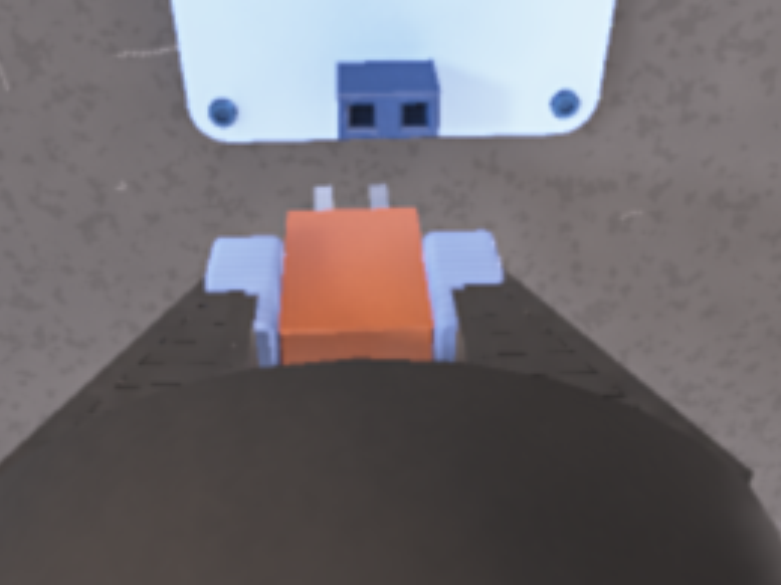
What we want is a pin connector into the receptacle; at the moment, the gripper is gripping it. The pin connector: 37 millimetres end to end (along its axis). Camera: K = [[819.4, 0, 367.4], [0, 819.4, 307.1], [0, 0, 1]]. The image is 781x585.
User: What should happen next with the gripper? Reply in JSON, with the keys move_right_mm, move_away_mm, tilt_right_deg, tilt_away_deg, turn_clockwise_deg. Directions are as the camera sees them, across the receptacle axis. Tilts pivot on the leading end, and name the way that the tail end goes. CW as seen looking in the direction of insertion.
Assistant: {"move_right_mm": 6.4, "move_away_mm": -8.0, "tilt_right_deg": 0, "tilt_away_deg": 0, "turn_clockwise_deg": 0}

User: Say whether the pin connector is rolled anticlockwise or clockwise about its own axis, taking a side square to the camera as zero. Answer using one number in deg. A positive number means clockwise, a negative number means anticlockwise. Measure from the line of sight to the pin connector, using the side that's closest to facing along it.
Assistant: 0

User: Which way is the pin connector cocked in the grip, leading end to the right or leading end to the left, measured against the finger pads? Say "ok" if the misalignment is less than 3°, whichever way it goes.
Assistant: ok
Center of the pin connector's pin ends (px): (351, 192)
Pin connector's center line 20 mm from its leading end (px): (354, 271)
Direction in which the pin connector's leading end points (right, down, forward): [-0.04, -0.61, 0.79]
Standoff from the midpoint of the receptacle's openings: 7.5 mm
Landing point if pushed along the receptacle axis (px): (350, 168)
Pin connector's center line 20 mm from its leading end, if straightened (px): (353, 271)
